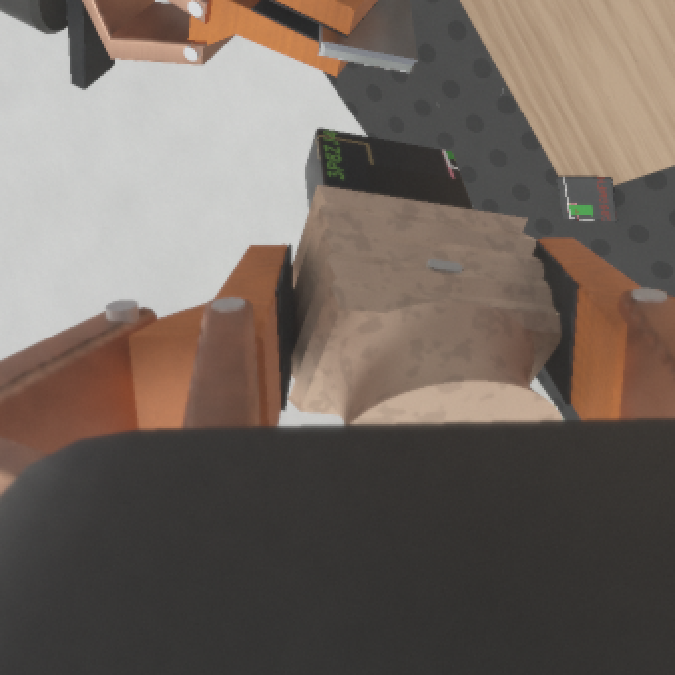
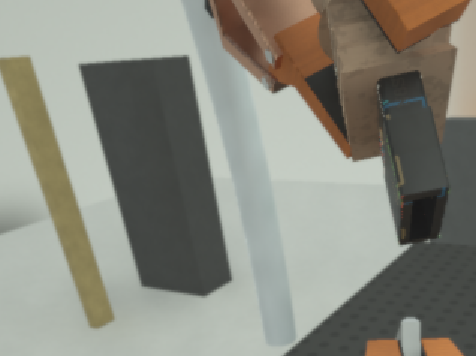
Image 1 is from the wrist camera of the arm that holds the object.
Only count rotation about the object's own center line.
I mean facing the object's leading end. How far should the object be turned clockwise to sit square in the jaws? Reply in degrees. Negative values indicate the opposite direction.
+17

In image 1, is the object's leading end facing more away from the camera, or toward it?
Away
